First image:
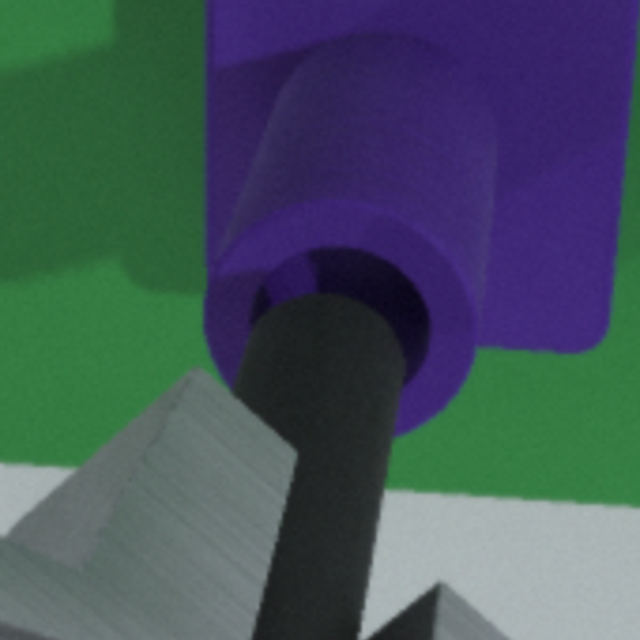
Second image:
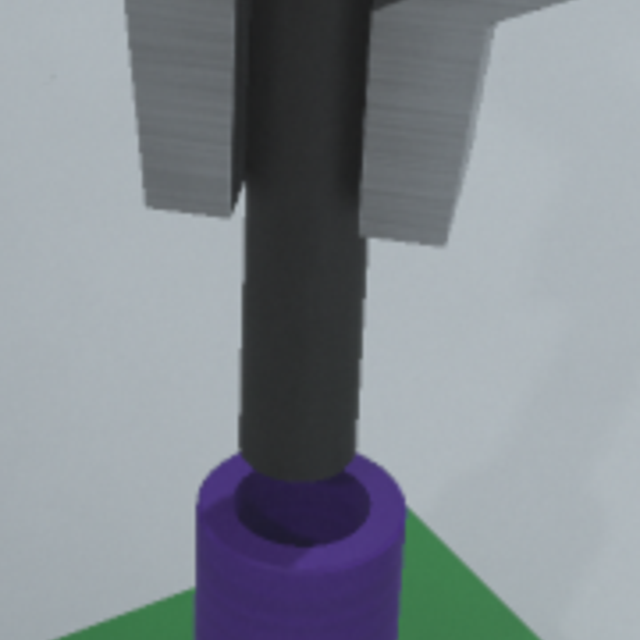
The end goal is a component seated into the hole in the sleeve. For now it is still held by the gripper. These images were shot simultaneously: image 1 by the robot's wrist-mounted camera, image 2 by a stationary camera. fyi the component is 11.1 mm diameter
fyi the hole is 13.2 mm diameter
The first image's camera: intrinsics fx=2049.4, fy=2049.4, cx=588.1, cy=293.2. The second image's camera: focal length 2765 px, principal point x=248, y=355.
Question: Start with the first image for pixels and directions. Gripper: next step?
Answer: It's lined up and straight, so guide it straight in.
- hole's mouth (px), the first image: x=340, y=328
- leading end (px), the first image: x=324, y=364
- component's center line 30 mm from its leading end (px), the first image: x=263, y=615
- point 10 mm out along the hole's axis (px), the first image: x=324, y=395
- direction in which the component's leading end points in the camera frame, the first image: [0.00, -0.44, 0.90]
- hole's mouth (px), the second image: x=301, y=502
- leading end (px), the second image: x=297, y=445
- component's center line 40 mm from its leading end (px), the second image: x=313, y=76
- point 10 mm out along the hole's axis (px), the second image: x=305, y=419
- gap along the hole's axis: 6.7 mm
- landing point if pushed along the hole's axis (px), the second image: x=295, y=500
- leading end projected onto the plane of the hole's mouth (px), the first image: x=335, y=321
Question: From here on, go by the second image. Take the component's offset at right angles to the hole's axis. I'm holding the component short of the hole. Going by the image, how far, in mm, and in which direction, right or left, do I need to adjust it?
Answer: 0.6 mm, right
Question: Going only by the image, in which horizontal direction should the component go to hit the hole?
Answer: Rightward
